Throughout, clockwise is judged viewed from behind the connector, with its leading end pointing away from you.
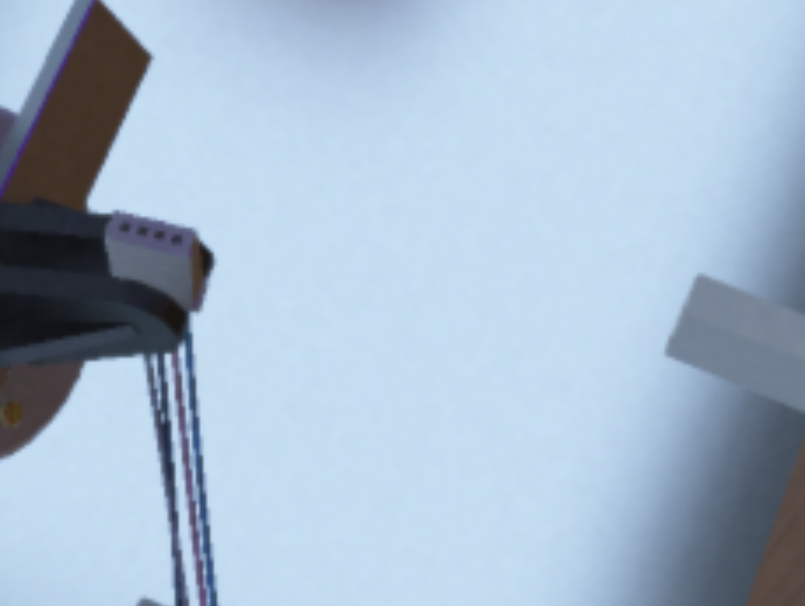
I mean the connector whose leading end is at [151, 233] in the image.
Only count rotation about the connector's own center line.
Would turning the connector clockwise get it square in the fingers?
no
